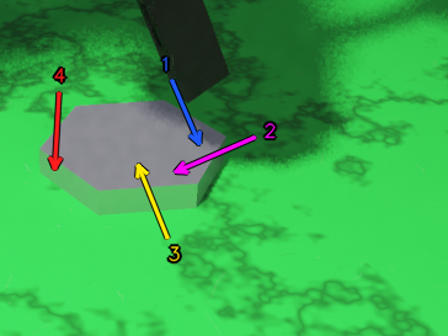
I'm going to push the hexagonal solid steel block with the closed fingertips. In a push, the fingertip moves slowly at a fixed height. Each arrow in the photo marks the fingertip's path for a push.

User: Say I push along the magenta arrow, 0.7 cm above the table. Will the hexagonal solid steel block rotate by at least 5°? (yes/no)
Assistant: yes
